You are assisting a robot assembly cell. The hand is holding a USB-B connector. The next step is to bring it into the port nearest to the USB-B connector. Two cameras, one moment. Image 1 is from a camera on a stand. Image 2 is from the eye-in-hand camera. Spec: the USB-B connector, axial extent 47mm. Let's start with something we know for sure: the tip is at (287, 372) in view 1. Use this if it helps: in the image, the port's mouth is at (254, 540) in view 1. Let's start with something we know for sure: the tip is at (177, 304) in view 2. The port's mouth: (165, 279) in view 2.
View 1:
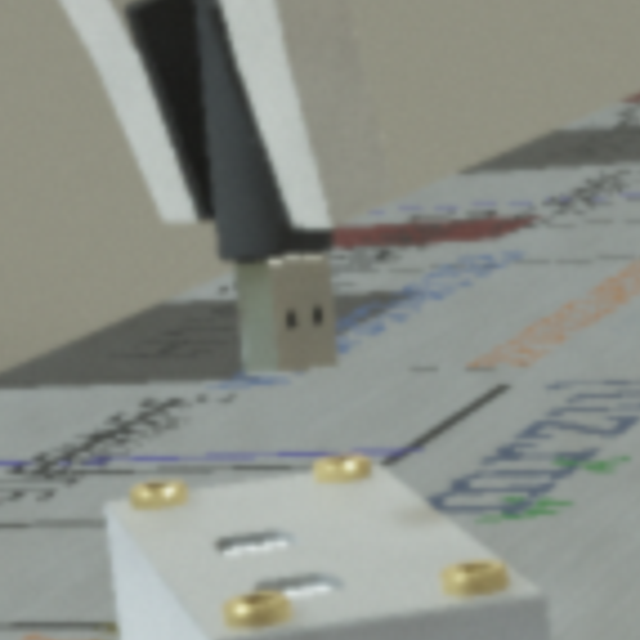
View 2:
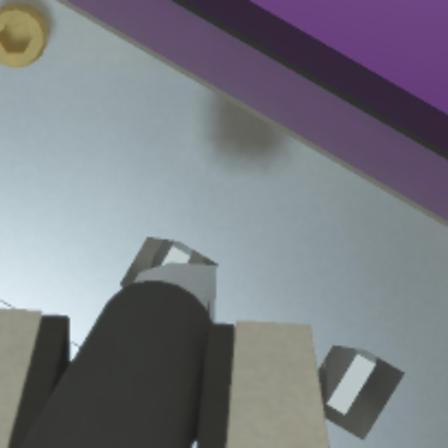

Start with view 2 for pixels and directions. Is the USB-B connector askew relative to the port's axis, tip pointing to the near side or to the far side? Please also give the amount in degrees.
4° to the far side
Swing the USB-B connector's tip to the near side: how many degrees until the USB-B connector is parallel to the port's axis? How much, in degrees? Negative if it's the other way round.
+4
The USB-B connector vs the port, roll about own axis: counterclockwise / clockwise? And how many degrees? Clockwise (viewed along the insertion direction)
28° counterclockwise
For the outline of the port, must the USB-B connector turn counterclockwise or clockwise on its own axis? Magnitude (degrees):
28° clockwise
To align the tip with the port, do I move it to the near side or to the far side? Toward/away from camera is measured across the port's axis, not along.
Far side
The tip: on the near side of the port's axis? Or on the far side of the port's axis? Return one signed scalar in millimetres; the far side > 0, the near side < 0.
-5.0
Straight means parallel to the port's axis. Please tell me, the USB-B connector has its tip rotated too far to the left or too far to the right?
Too far to the right.
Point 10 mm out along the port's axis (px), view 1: (244, 447)
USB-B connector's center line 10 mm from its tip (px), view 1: (278, 276)
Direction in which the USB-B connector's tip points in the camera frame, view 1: [0.09, 0.99, 0.09]
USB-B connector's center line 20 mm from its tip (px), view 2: (140, 385)
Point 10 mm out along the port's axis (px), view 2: (156, 318)
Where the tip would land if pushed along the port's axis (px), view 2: (191, 238)
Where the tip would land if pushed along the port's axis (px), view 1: (304, 534)
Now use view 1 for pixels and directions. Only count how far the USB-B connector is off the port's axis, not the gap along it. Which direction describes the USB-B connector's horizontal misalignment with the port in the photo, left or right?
Right
